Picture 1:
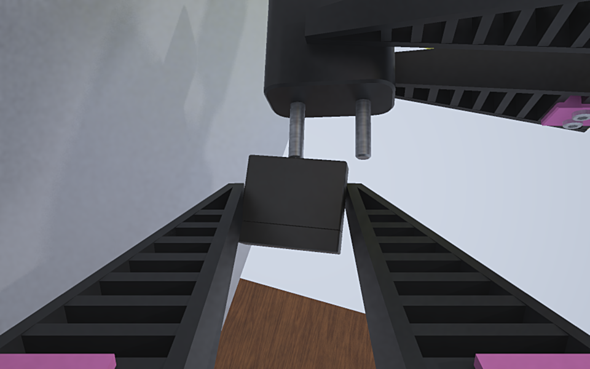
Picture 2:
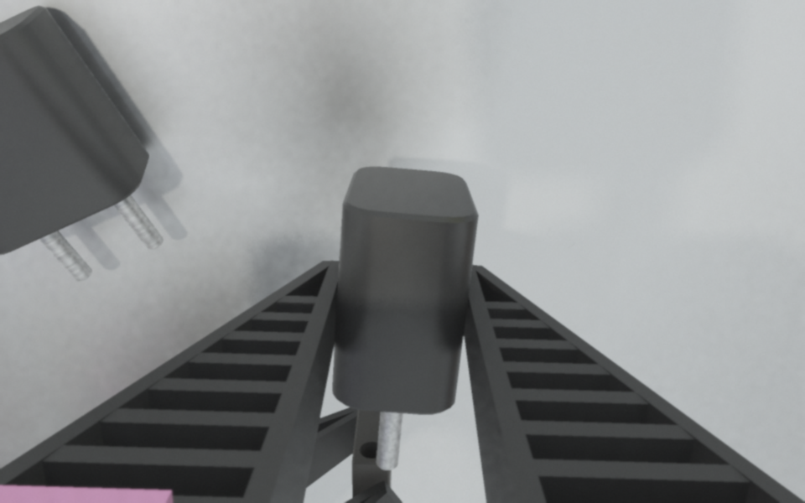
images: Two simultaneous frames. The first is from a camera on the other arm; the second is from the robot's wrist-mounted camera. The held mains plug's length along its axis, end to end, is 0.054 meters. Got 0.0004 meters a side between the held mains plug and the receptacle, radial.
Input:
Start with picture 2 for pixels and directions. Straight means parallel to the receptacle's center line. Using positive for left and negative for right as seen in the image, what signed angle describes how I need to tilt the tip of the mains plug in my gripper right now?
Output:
-4°
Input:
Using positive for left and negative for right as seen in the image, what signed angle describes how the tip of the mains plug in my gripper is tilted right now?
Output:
4°
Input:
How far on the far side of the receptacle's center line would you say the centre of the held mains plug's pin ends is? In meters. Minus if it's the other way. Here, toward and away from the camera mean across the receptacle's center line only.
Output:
-0.0079
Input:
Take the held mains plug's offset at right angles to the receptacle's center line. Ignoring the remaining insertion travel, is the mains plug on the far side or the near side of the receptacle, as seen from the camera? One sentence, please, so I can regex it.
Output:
It is on the near side.
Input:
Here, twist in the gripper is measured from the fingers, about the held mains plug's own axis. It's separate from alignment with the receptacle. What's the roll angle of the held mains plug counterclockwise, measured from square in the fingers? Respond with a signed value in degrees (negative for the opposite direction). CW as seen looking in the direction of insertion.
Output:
0
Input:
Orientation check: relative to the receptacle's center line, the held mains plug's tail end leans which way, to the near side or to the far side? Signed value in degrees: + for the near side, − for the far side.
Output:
-5
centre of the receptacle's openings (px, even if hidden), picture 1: [299, 161]
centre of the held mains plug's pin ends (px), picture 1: [329, 158]
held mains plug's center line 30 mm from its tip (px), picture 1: [330, 62]
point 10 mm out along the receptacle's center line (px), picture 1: [303, 126]
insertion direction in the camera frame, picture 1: [-0.11, 0.98, -0.19]
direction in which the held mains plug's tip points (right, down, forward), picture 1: [-0.03, 0.96, -0.26]
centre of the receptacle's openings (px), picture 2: [374, 421]
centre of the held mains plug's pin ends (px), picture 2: [388, 436]
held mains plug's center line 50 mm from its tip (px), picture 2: [408, 210]
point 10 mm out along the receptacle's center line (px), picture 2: [374, 384]
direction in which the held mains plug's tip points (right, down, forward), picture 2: [-0.08, 0.94, 0.32]
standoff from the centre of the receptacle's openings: 0.0021 m
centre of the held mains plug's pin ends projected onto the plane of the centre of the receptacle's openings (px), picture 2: [388, 444]
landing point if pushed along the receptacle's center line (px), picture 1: [328, 166]
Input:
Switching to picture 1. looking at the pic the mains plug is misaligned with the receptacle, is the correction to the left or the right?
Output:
to the left
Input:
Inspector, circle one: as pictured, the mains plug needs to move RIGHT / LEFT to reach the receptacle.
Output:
Left
